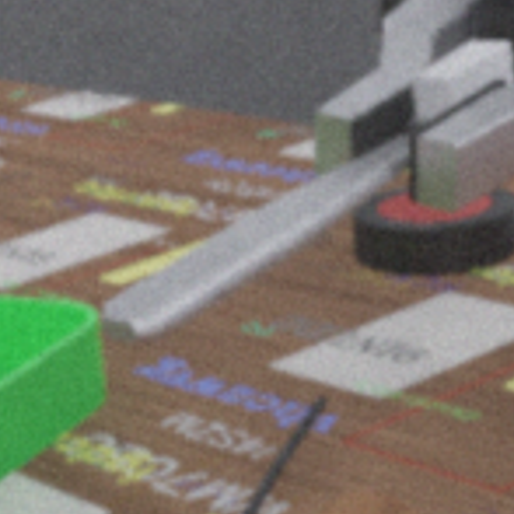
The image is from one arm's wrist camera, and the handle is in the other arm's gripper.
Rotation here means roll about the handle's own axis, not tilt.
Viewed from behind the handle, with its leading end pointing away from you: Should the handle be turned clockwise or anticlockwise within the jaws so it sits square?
Anticlockwise

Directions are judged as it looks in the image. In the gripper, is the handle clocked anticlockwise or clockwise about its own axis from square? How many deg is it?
Anticlockwise, 7.6°
